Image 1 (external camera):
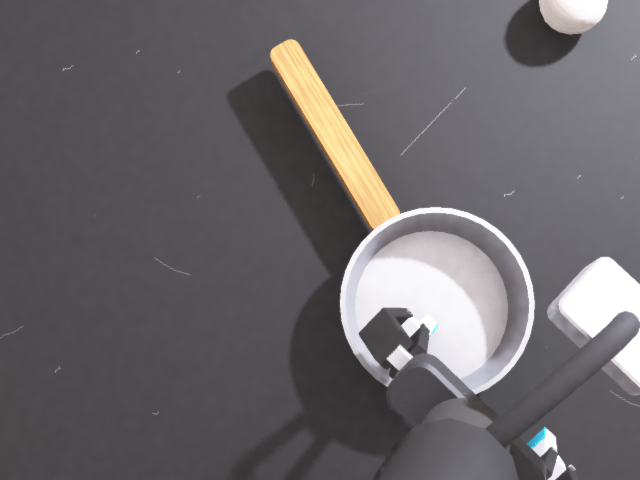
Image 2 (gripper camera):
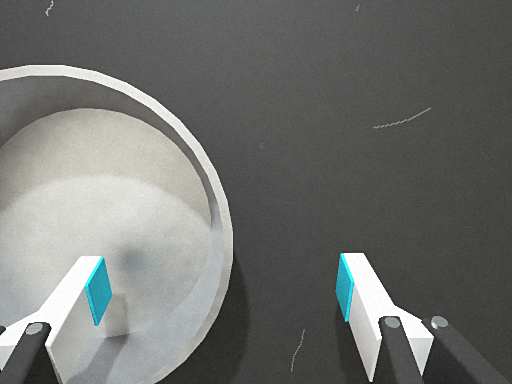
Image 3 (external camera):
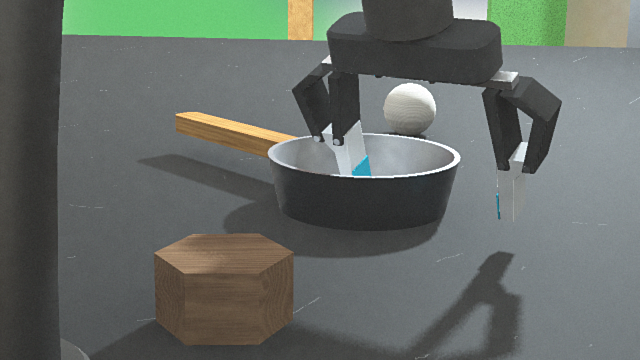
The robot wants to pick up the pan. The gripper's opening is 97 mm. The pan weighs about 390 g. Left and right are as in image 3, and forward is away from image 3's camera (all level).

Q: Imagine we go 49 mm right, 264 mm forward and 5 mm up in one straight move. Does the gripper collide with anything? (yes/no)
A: yes
